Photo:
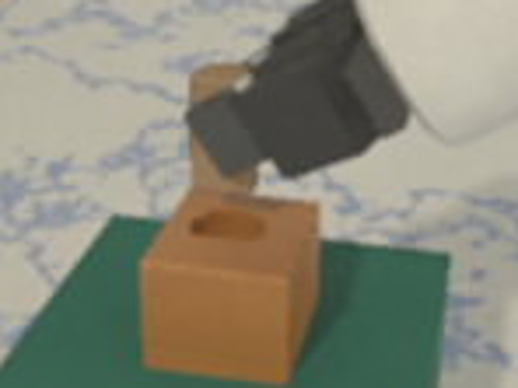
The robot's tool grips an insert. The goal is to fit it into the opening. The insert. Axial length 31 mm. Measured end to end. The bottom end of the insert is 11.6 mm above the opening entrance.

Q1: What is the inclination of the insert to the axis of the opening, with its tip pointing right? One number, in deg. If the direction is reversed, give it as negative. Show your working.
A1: Tip at [224, 187]
30 mm back along its center line: [224, 76]
If it were straight, that would be at [224, 76]
The difference has a component of 0.2 px right
At about 4.17 px/mm, that's 0.2 / 4.17 = 0.0 mm
Its top leans asin(0.0 / 30) = 0° that way
Final answer: 0

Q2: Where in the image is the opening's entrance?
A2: [228, 226]

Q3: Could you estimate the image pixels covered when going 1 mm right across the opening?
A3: 3.9

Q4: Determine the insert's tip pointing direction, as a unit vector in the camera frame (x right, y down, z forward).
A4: [-0.06, 0.89, 0.44]

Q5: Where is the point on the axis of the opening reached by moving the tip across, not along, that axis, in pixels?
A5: [228, 185]

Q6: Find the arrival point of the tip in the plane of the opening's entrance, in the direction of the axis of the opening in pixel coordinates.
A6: [224, 227]
